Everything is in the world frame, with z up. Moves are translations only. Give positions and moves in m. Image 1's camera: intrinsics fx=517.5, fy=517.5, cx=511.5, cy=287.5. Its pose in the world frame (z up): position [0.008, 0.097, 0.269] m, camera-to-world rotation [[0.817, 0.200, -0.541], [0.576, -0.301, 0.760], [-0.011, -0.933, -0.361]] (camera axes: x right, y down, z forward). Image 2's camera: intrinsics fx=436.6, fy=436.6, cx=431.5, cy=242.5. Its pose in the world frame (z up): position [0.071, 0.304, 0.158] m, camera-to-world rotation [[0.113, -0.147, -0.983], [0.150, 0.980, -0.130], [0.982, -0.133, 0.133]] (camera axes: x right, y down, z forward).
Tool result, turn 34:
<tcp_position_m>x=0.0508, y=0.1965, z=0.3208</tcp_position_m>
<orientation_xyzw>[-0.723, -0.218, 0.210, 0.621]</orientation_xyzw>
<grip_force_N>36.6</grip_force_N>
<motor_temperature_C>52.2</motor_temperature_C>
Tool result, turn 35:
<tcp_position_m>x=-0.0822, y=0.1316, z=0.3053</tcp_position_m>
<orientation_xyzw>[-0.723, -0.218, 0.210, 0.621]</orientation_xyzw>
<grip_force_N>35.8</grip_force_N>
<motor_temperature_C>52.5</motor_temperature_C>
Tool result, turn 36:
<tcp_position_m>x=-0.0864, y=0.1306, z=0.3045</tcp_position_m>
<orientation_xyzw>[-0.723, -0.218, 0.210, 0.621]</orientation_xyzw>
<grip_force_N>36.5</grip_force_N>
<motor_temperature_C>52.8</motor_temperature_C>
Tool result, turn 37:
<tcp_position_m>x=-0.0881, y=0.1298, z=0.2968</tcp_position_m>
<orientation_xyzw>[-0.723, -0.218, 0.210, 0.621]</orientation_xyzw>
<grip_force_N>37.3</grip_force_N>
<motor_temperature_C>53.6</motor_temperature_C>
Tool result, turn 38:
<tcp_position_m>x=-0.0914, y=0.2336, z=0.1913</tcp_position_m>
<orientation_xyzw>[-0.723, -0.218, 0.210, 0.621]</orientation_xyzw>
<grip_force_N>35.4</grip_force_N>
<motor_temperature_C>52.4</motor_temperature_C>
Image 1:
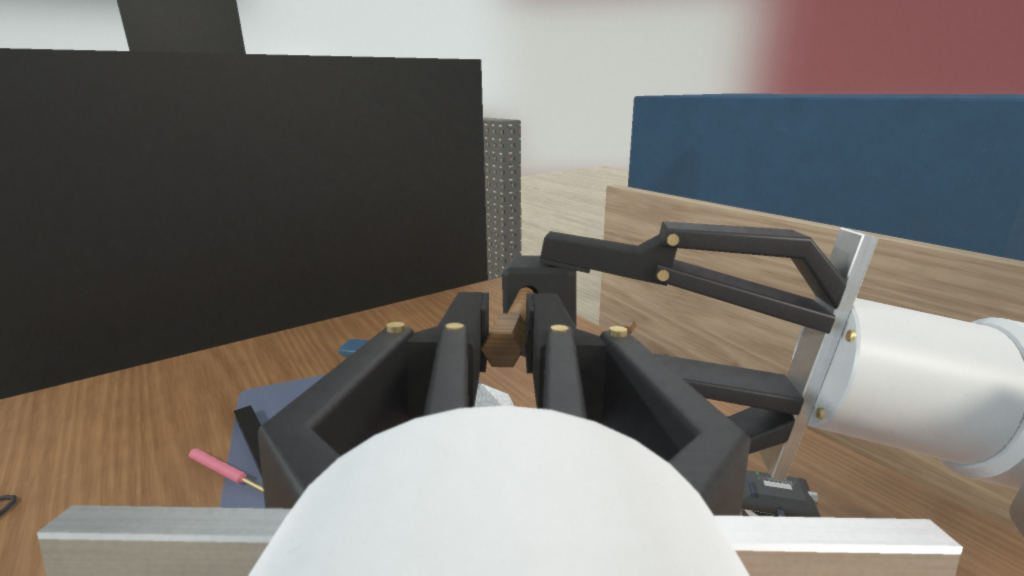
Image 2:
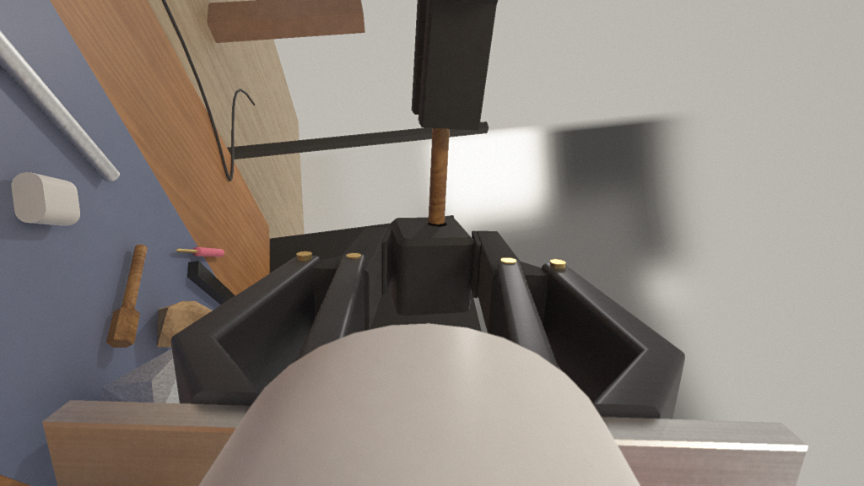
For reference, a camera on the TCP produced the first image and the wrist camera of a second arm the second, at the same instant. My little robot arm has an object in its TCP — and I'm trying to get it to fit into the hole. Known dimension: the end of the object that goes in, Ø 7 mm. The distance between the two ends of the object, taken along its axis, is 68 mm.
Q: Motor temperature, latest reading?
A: 52.4 C
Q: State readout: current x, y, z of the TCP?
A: x=-0.0914, y=0.2336, z=0.1913
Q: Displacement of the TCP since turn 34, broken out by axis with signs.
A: x=-0.1422, y=0.0371, z=-0.1295
